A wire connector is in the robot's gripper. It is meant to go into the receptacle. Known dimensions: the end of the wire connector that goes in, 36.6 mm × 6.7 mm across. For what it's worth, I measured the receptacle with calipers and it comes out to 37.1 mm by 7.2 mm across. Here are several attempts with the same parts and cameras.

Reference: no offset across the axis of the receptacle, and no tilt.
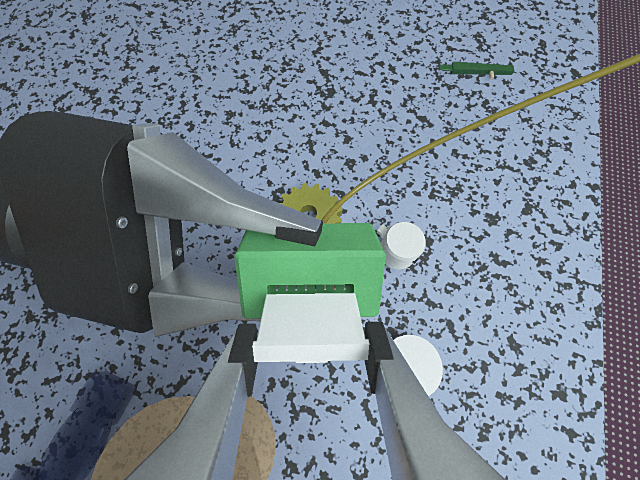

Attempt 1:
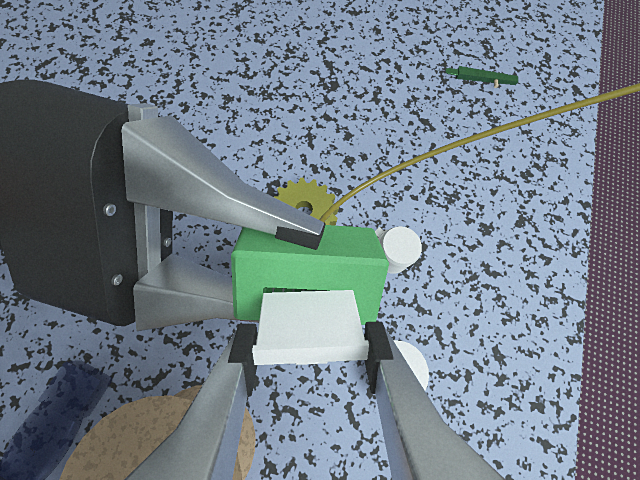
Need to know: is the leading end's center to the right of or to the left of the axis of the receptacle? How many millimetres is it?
0.0 mm
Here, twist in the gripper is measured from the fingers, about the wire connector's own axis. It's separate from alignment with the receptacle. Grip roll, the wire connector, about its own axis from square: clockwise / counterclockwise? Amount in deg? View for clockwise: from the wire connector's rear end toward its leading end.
0 degrees
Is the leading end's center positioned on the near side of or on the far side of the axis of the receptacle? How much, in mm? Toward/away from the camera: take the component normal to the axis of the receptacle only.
Near side, 0.1 mm
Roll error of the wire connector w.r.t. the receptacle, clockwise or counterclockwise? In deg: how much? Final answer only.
Counterclockwise, 5 degrees
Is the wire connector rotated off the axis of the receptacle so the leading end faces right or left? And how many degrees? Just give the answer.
Left, 1 degree
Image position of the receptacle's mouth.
(308, 296)
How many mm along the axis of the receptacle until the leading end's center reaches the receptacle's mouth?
0.7 mm
